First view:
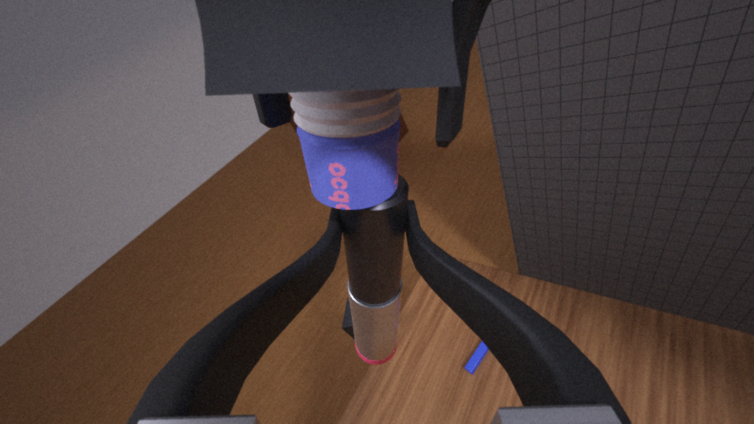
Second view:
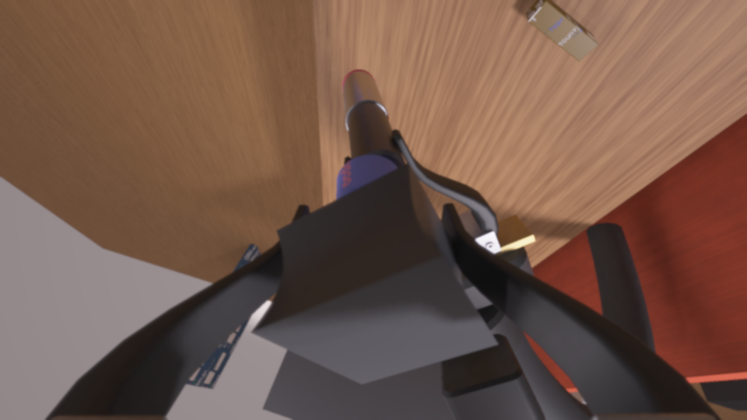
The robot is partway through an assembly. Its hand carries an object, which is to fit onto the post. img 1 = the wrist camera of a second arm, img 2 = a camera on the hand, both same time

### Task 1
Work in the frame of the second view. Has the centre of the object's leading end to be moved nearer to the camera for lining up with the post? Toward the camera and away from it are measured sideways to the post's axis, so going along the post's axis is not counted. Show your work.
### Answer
The second view: leading end at (369, 183), post at (380, 176)
The first view: leading end at (354, 182), post at (372, 183)
Let g be the gap along the axis, d the offset away from the second view's camera, and s the offset to the right in the second view
s ≈ -5.5 mm
In the second view it looks 1.8 mm out along the axis: 0.57 g + 0.82 d + 0.03 s = 1.8
In the first view it looks 0.3 mm out along the axis: 0.81 g - 0.55 d - 0.19 s = 0.3
Solving: g = 0.5 mm, d = 2.1 mm
Final answer: Yes

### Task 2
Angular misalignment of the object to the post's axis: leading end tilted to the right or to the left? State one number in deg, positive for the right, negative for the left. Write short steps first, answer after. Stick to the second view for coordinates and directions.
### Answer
Leading end at (369, 183)
50 mm back along its center line: (382, 279)
If it were straight, that would be at (386, 279)
The difference has a component of 4.0 px to the left
At about 3.34 px/mm, that's 4.0 / 3.34 = 1.2 mm
Its tail end leans asin(1.2 / 50) = 1° that way, so its leading end points to the right
Final answer: +1

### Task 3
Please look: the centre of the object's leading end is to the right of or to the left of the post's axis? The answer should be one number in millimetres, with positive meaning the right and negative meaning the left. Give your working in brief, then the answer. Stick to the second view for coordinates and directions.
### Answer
Leading end at (369, 183), post at (380, 176)
Gap along the axis ≈ 0.5 mm
Pushed straight on, it lands at (368, 182)
Its miss has a component of 12.7 px to the left
Scale that way ≈ 2.29 px/mm
Offset = 12.7 / 2.29 = 5.5 mm
Final answer: -5.5
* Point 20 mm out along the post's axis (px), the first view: (371, 125)
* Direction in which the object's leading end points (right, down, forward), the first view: [0.03, 0.75, 0.66]
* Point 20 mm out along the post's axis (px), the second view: (387, 205)
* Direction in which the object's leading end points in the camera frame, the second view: [-0.09, -0.65, 0.75]
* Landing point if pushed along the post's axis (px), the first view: (354, 183)

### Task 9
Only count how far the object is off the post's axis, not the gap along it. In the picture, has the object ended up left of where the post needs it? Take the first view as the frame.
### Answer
Yes
